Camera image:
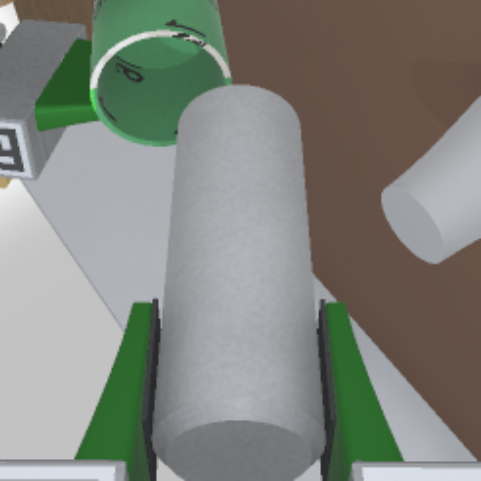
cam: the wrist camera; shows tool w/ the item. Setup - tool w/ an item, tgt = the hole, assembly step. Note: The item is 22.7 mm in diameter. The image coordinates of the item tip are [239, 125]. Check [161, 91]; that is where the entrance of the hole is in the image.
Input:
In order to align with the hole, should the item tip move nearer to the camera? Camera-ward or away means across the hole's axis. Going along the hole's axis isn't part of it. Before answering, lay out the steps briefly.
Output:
Tip at [239, 125], hole at [161, 91]
Gap along the axis ≈ 7.9 mm
Pushed straight in, it lands at [234, 100]
Its miss has a component of 18.3 px further from the camera
Scale that way ≈ 4.21 px/mm
Offset = 18.3 / 4.21 = 4.3 mm
Answer: Yes

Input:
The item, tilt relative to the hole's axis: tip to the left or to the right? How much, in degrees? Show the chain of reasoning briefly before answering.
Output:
Tip at [239, 125]
50 mm back along its center line: [238, 363]
If it were straight, that would be at [281, 346]
The difference has a component of 43.4 px to the left
At about 7.15 px/mm, that's 43.4 / 7.15 = 6.1 mm
Its tail end leans asin(6.1 / 50) = 7° that way, so its tip points to the right
Answer: 7 degrees right

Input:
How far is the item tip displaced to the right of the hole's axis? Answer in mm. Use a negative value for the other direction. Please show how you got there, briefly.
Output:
Tip at [239, 125], hole at [161, 91]
Gap along the axis ≈ 7.9 mm
Pushed straight in, it lands at [234, 100]
Its miss has a component of 70.9 px to the right
Scale that way ≈ 5.21 px/mm
Offset = 70.9 / 5.21 = 13.6 mm
Answer: 13.6

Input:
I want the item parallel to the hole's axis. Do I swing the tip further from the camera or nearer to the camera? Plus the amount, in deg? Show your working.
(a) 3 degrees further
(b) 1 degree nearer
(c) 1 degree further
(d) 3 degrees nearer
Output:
Tip at [239, 125]
50 mm back along its center line: [238, 363]
If it were straight, that would be at [281, 346]
The difference has a component of 13.5 px further from the camera
At about 4.44 px/mm, that's 13.5 / 4.44 = 3.0 mm
Its tail end leans asin(3.0 / 50) = 3° that way, so its tip points nearer to the camera
Answer: a

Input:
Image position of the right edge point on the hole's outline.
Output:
[225, 83]

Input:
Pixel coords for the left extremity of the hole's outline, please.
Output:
[97, 99]

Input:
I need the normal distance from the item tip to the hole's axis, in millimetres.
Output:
14.3
